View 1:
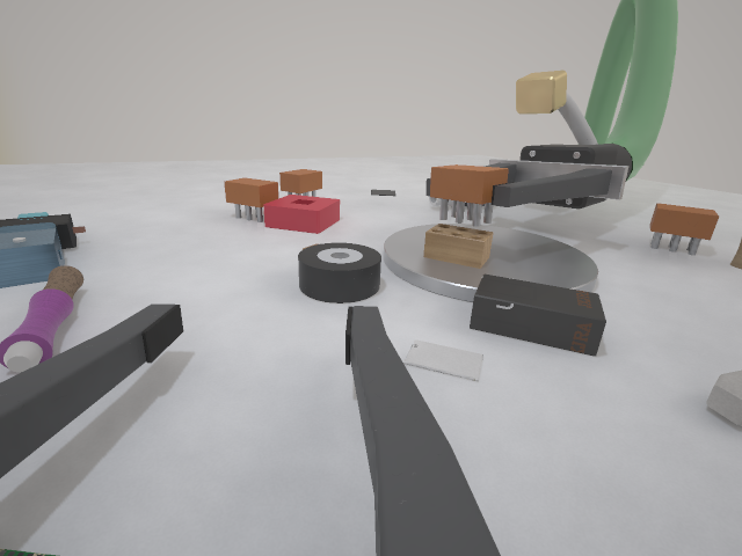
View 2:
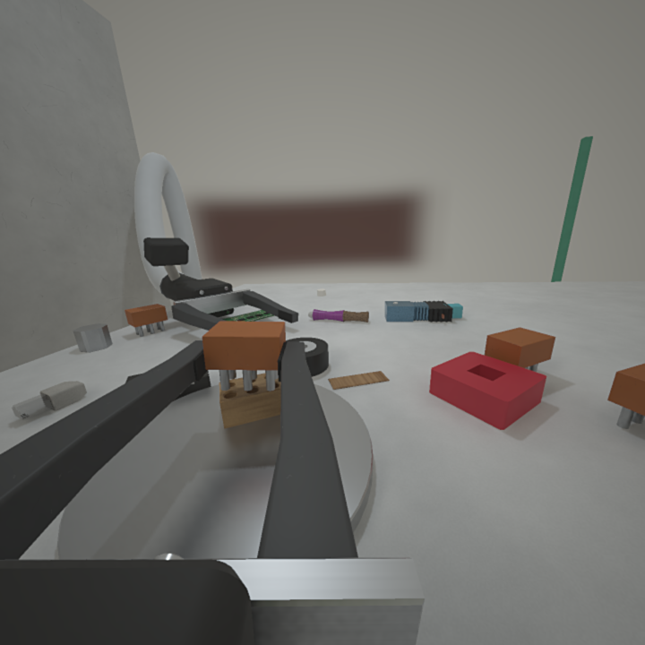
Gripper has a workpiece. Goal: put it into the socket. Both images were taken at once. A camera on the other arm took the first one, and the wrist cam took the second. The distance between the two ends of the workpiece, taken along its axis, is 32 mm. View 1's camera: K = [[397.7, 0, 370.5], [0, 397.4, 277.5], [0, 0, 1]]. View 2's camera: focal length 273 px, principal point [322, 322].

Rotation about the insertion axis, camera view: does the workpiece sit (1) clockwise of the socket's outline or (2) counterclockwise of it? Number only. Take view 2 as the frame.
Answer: 1
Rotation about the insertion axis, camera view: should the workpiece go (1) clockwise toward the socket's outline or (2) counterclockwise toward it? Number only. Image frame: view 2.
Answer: 2
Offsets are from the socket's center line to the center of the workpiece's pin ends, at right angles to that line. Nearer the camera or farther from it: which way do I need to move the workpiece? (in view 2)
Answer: Farther from it.
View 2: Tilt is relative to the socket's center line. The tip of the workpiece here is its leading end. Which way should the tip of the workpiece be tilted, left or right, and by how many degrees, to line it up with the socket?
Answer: Right, 3 degrees
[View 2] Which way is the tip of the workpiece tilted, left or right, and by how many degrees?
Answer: Left, 3 degrees
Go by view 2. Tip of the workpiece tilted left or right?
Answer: Left
